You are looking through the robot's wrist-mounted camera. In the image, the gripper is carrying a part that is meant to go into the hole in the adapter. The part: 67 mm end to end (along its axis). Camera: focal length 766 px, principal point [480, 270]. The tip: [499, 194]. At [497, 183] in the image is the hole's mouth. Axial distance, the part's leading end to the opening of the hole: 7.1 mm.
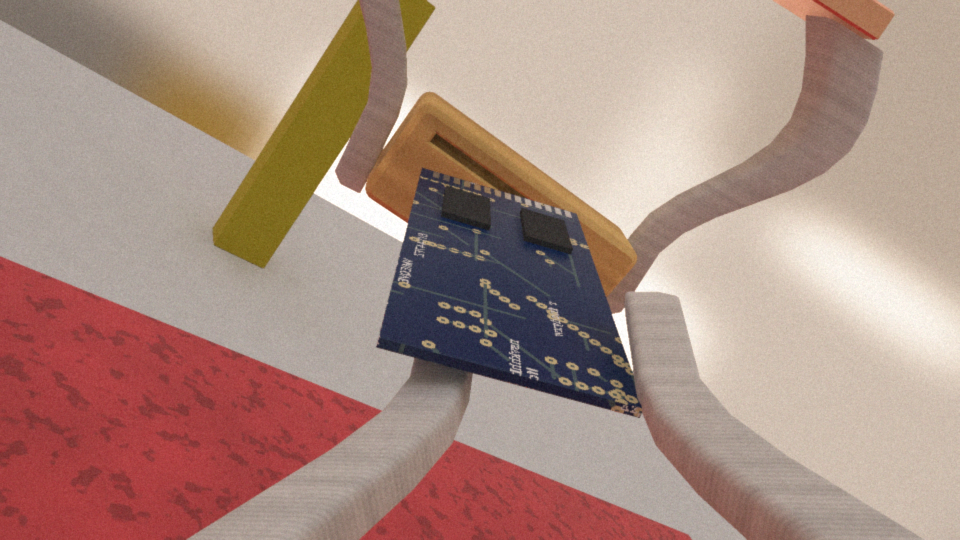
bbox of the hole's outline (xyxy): [429, 133, 561, 230]
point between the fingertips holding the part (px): [551, 302]
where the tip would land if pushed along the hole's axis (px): [496, 183]
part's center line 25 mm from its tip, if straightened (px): [509, 240]

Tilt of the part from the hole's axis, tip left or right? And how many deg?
3 degrees right

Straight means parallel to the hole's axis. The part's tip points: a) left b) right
b

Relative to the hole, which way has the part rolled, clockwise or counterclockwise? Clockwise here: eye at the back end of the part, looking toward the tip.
counterclockwise

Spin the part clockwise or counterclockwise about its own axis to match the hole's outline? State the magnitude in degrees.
19 degrees clockwise

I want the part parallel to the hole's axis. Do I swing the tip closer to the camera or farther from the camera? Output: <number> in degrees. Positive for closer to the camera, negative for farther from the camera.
0

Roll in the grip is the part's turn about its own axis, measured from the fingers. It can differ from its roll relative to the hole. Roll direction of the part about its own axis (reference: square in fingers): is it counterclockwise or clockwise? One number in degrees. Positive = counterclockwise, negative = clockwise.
-20
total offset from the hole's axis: 0.1 mm
